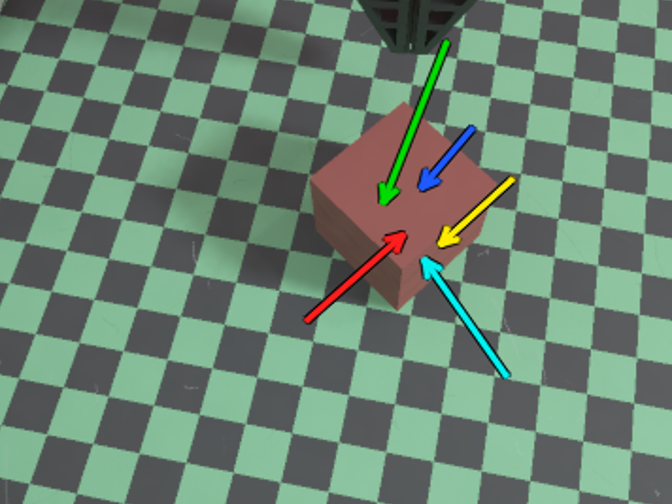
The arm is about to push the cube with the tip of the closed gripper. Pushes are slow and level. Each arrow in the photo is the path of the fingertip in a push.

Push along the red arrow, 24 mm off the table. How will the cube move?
It slides, and turns counterclockwise by about 30° (seen from above).
